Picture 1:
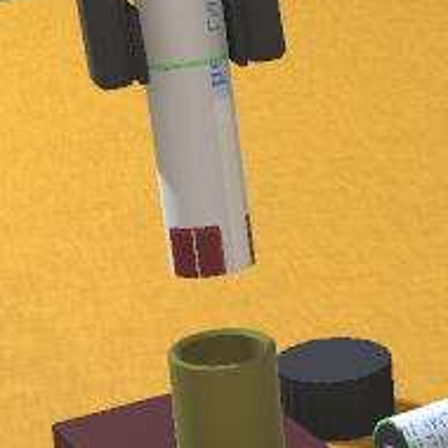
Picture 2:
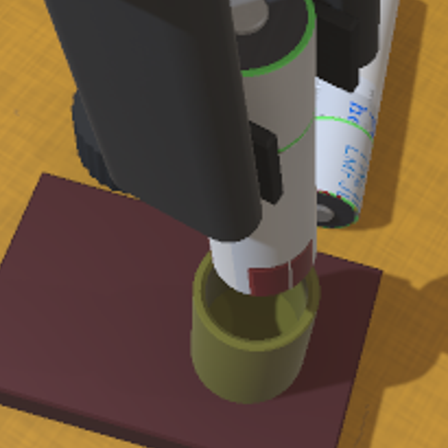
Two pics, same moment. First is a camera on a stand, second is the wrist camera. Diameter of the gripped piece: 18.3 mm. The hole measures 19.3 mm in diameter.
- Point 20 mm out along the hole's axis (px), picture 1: x=212, y=261
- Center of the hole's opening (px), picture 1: x=221, y=347
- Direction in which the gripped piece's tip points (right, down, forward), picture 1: [0.14, 0.96, 0.23]
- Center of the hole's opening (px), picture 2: x=257, y=289
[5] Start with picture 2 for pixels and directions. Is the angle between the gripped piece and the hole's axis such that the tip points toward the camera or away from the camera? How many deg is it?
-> 1° toward
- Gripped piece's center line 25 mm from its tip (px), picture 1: x=198, y=154
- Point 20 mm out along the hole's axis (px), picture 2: x=264, y=244
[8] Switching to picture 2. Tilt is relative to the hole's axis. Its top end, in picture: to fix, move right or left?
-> right
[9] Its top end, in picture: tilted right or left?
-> left
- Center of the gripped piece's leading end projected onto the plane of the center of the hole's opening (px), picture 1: x=221, y=347
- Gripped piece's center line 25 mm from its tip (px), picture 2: x=257, y=175
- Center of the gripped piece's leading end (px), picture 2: x=264, y=248
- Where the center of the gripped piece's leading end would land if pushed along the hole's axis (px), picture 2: x=257, y=289
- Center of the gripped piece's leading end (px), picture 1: x=213, y=267
